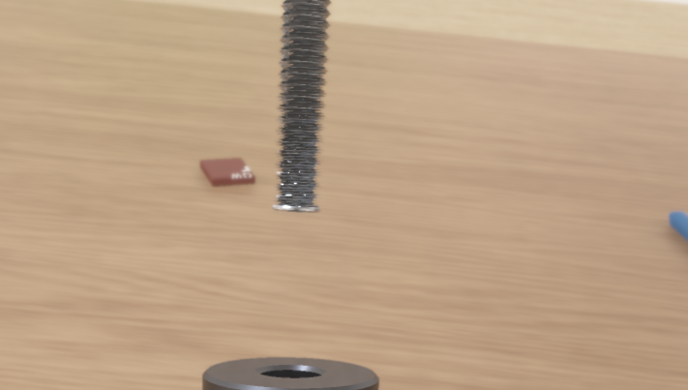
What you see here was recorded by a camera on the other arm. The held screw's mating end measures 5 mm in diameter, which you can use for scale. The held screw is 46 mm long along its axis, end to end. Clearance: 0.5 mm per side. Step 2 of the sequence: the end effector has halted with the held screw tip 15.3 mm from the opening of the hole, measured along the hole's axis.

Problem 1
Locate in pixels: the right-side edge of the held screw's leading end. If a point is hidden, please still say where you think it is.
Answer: [320, 212]
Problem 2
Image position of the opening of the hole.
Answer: [291, 371]
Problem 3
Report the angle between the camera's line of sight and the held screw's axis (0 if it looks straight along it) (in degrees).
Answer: 88°
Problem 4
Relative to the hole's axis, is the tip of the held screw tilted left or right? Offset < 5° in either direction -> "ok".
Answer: ok
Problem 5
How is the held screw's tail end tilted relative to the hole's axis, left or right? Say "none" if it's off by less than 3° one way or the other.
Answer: none
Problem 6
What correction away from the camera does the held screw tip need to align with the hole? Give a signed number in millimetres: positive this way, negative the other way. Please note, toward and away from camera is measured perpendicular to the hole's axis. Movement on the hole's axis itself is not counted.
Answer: -2
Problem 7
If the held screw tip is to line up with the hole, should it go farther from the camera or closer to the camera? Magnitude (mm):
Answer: Closer, 2 mm
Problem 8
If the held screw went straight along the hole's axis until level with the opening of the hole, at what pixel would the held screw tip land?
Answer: [292, 367]
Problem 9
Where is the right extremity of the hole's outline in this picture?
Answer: [322, 371]
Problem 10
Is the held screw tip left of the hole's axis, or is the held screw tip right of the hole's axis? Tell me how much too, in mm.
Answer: 0 mm
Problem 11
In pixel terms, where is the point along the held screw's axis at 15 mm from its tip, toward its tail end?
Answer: [303, 57]
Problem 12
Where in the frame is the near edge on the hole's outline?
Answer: [290, 377]
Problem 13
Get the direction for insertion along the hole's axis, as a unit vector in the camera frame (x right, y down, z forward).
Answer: [-0.02, 1.00, 0.02]
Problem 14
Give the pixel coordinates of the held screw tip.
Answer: [296, 211]
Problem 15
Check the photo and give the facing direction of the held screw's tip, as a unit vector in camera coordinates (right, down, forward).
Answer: [-0.05, 1.00, 0.05]
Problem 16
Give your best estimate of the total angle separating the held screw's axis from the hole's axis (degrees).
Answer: 2°
